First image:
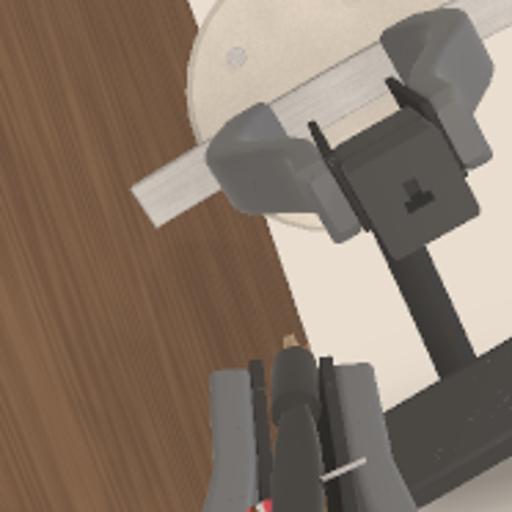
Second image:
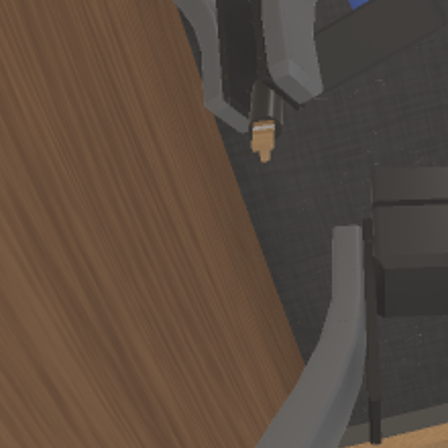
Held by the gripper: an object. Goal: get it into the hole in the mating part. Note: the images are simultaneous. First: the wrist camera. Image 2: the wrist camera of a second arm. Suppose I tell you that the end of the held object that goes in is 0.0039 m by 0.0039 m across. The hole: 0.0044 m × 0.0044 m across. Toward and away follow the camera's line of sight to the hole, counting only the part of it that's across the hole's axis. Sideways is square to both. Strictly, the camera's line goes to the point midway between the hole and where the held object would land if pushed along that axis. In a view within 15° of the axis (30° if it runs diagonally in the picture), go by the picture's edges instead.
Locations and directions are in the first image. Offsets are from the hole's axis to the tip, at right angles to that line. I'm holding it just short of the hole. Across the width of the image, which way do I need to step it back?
To the right.
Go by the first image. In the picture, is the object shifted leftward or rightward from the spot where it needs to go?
It's shifted leftward.
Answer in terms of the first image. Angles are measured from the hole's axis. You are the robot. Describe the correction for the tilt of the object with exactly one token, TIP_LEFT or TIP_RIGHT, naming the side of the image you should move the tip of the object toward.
TIP_LEFT
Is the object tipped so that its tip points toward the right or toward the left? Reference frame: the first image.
Its tip points toward the right.
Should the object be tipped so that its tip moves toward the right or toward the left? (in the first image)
Its tip should move toward the left.
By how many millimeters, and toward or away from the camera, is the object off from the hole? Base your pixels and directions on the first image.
14.8 mm away from the camera.
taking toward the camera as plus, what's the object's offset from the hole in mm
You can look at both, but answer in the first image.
-14.8 mm
